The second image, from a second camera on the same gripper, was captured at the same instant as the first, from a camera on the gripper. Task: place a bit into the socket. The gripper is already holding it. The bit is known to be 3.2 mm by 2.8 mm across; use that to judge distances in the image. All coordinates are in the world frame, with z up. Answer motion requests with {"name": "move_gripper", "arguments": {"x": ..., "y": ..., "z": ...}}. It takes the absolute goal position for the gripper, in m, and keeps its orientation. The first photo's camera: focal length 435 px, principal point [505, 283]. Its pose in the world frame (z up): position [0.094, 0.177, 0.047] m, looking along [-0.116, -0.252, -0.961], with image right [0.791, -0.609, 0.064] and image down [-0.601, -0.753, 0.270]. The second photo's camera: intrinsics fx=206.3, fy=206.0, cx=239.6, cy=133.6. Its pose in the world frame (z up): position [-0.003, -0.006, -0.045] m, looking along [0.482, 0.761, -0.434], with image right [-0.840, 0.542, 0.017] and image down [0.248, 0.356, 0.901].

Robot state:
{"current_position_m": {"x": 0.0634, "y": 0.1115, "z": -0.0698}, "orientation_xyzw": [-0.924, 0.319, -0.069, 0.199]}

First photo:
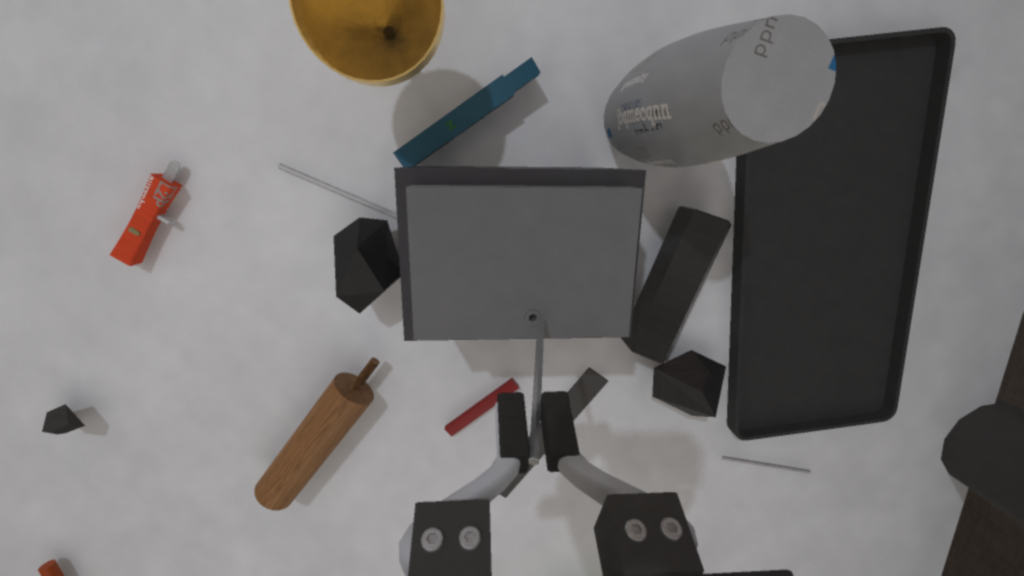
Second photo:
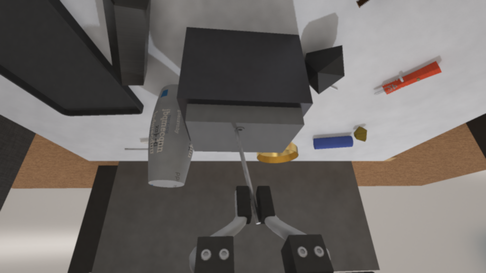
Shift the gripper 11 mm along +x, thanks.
{"name": "move_gripper", "arguments": {"x": 0.0744, "y": 0.1115, "z": -0.0698}}
